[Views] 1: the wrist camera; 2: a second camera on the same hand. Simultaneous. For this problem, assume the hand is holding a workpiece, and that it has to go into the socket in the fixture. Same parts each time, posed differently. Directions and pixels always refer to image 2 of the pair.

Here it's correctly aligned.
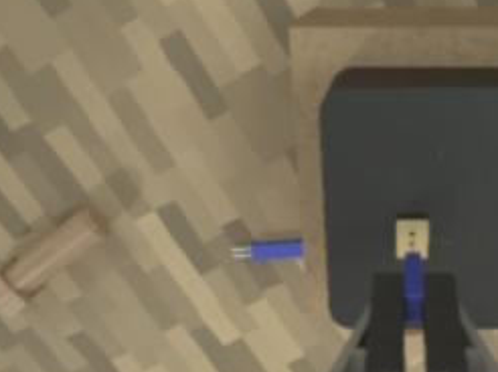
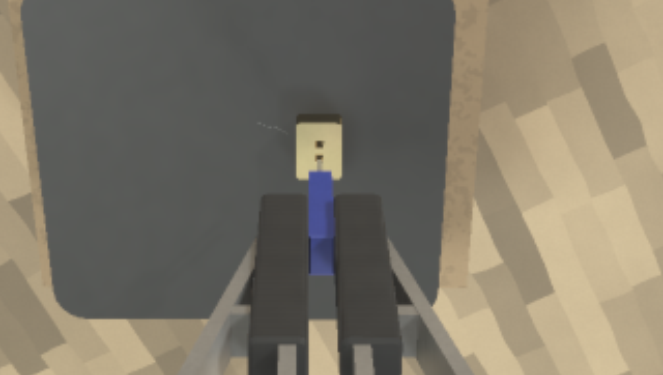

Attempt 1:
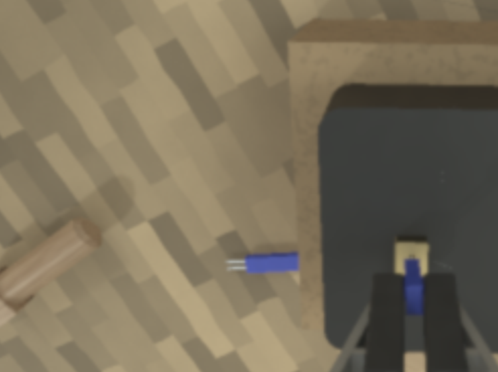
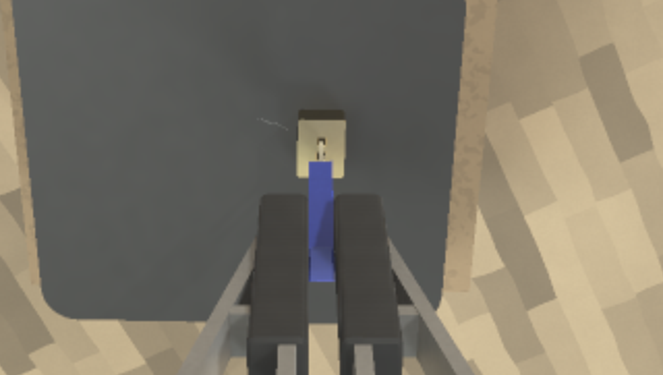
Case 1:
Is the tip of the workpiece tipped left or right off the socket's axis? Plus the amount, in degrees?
right, 0.9 degrees

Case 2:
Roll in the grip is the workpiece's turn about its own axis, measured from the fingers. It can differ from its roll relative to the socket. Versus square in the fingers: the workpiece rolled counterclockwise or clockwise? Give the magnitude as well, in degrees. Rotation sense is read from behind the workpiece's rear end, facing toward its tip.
counterclockwise, 1.8 degrees

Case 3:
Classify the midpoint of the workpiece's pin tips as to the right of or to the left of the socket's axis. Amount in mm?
0.0 mm
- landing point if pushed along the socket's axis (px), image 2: (321, 149)

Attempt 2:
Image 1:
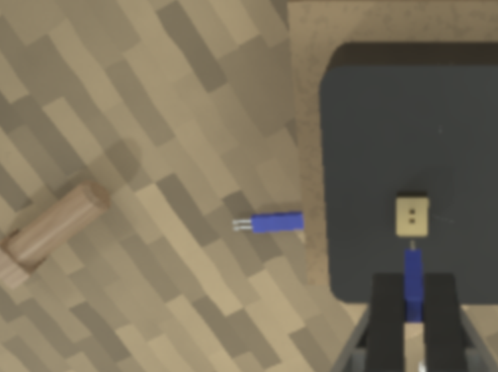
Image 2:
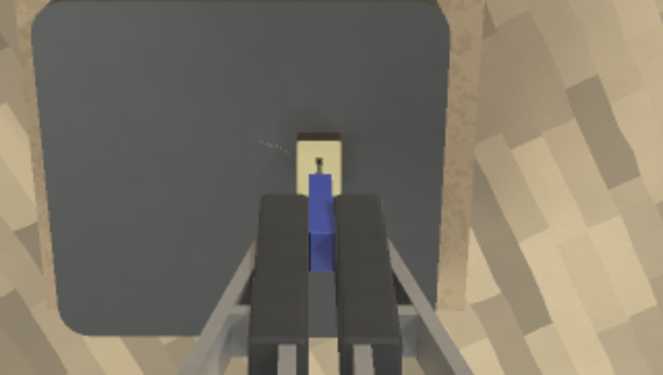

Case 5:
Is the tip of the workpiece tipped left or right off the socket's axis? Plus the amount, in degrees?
0.0 degrees

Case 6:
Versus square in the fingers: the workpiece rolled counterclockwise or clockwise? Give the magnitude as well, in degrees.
0.0 degrees
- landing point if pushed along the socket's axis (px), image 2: (318, 152)

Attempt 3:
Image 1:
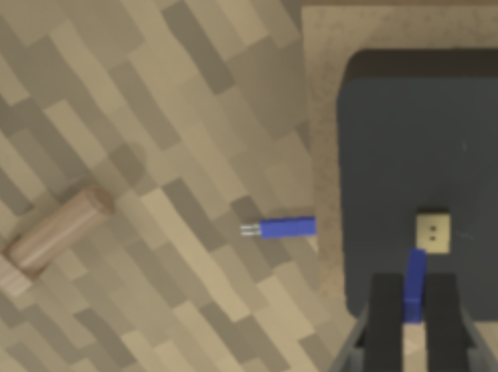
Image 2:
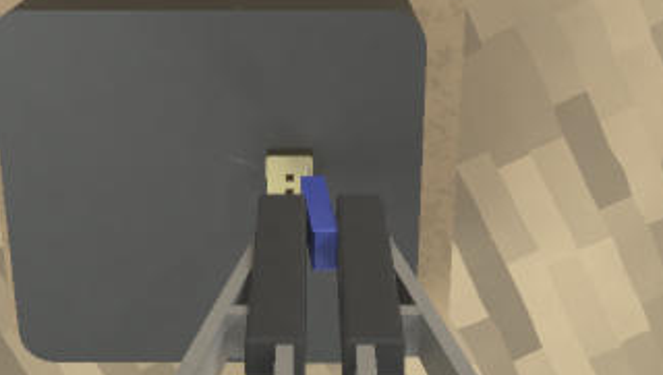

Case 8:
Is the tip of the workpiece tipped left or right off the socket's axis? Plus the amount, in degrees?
left, 4.5 degrees

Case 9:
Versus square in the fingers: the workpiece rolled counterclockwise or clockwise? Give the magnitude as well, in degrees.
0.0 degrees

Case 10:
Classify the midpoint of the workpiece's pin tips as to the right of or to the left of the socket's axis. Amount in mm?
right, 3.0 mm
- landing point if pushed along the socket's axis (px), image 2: (308, 174)

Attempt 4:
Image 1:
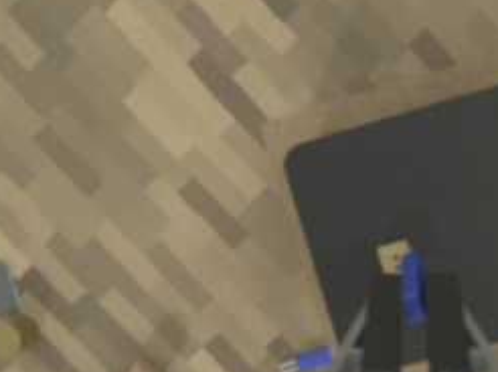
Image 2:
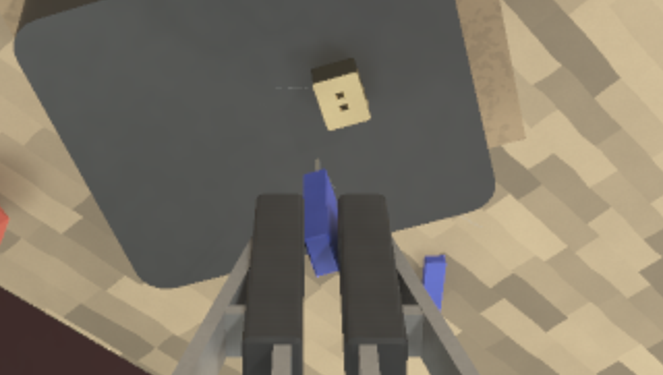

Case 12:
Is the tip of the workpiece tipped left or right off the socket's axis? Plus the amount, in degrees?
right, 2.1 degrees

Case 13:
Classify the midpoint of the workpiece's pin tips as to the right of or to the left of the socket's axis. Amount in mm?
left, 5.2 mm
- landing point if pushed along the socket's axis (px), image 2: (314, 128)
